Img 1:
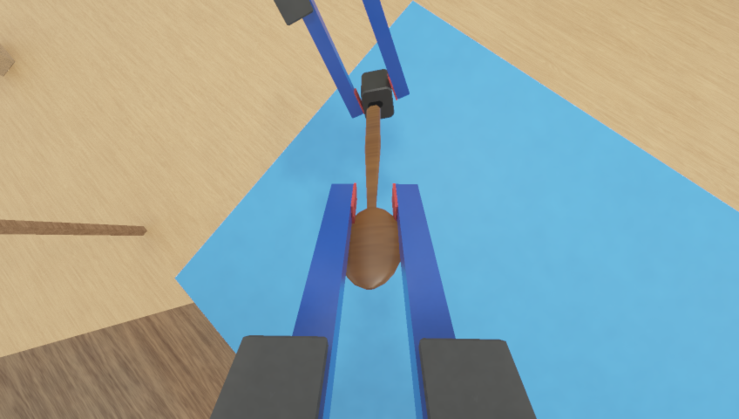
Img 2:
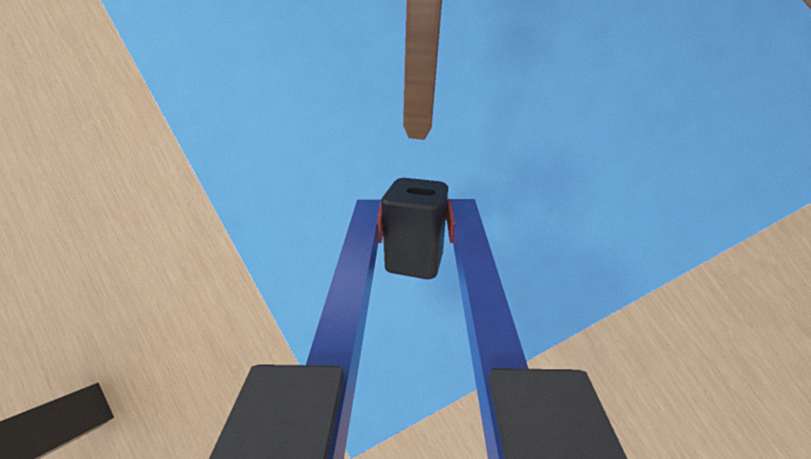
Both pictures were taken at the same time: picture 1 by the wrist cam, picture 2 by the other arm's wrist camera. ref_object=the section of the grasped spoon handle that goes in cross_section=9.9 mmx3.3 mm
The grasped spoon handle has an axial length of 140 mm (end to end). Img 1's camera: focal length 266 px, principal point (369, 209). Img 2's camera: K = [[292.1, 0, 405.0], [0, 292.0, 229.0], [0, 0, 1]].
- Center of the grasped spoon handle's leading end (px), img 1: (373, 107)
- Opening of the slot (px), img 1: (375, 105)
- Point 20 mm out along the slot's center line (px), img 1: (376, 117)
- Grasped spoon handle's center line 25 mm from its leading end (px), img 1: (373, 125)
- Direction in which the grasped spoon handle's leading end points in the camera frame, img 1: [0.02, -0.75, 0.66]
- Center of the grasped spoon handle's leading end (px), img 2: (416, 138)
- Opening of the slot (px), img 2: (420, 191)
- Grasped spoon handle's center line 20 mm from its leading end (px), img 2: (420, 72)
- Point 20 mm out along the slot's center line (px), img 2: (422, 144)
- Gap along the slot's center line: 25.4 mm
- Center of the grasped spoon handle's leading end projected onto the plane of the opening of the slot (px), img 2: (415, 204)
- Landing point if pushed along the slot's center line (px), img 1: (372, 91)
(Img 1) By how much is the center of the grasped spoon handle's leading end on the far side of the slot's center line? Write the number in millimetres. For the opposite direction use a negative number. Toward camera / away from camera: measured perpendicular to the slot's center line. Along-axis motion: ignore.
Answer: -11.6
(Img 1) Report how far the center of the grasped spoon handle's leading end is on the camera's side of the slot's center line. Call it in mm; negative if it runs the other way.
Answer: 11.6
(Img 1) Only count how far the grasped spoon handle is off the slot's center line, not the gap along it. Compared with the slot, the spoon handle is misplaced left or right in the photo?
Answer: Left
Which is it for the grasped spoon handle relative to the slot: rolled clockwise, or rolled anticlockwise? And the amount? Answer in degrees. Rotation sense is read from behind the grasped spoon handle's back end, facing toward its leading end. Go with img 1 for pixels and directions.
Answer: 2° anticlockwise
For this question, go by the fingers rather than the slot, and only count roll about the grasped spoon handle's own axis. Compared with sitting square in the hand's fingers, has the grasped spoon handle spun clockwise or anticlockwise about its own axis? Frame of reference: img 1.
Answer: Anticlockwise
